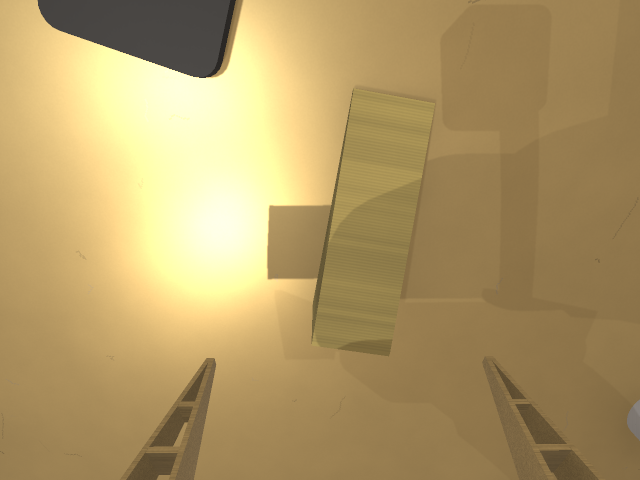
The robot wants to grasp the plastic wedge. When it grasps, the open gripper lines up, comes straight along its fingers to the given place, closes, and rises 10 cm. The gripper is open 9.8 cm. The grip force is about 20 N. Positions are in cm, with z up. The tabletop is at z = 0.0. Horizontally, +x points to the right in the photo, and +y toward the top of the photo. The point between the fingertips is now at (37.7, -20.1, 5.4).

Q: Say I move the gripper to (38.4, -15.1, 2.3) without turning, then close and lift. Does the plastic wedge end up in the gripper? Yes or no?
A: No

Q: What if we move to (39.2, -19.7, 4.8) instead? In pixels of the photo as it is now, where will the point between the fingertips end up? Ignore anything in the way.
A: (388, 340)

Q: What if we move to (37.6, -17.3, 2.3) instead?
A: (343, 255)

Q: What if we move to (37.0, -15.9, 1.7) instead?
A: (330, 218)

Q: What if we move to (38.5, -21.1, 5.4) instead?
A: (371, 380)

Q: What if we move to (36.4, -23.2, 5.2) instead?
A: (315, 418)

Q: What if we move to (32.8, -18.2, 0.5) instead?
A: (238, 257)

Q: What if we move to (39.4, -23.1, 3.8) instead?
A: (385, 391)
